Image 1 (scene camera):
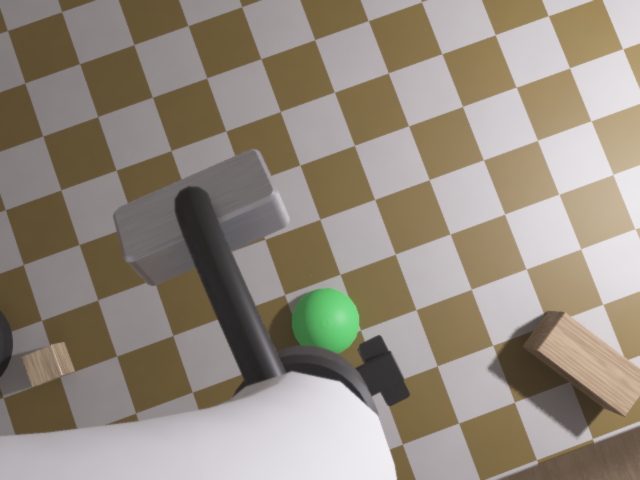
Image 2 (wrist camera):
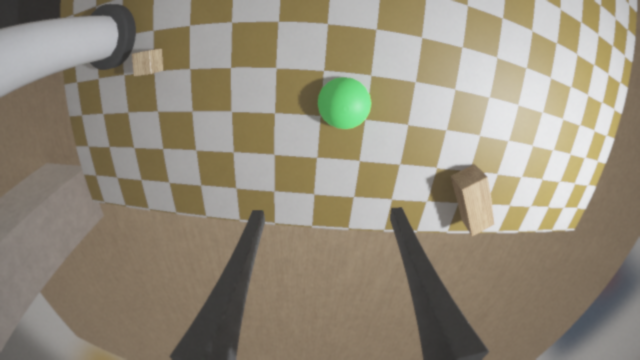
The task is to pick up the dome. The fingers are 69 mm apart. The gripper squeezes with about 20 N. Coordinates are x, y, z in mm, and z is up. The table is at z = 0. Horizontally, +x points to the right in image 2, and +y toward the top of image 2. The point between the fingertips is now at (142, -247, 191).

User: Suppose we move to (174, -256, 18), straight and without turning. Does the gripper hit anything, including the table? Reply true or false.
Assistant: false

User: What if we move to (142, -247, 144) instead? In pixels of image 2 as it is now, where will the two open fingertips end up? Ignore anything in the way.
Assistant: (276, 176) and (376, 174)

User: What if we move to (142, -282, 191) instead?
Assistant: (271, 260) and (381, 258)

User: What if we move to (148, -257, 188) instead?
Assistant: (276, 227) and (396, 224)

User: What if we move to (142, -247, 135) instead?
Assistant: (278, 170) and (374, 168)
